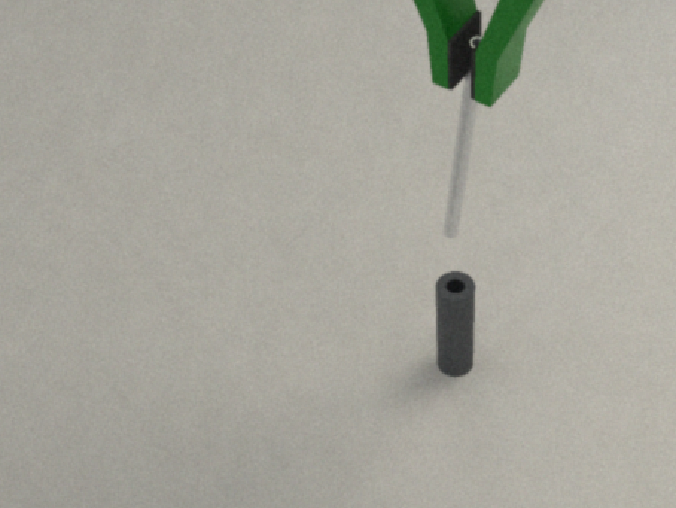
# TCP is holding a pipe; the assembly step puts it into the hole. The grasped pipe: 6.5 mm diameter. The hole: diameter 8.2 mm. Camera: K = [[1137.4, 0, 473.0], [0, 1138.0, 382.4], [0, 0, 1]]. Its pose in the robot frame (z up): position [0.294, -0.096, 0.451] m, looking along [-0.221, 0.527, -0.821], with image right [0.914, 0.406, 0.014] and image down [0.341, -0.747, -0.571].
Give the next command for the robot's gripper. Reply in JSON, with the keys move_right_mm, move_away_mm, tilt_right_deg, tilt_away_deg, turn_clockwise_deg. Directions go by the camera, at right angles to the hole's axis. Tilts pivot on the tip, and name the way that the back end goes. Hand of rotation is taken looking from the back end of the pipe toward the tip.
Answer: {"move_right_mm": 2.1, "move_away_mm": -4.1, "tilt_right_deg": -6, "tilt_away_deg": 3, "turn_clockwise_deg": 0}

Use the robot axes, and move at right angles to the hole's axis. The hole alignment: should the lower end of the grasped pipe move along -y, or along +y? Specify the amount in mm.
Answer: 2.8 mm -y

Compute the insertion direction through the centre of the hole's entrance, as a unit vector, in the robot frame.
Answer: [0.00, 0.00, -1.00]

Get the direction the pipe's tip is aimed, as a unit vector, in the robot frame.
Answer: [-0.11, 0.01, -0.99]

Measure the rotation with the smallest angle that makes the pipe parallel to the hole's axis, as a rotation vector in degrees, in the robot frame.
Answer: [-1, -6, 0]

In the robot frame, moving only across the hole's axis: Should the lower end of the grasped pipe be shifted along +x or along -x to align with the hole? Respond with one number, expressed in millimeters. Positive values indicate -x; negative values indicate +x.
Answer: -3.7
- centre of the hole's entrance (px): (455, 285)
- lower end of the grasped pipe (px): (450, 232)
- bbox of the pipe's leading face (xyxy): [442, 226, 458, 238]
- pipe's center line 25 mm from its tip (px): (456, 192)
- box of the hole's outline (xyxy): [446, 278, 464, 293]
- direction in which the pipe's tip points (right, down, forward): [-0.11, 0.52, 0.85]
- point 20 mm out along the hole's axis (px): (455, 255)
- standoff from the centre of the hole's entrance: 29.6 mm
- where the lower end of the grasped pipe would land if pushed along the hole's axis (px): (450, 278)
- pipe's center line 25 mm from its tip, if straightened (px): (450, 189)
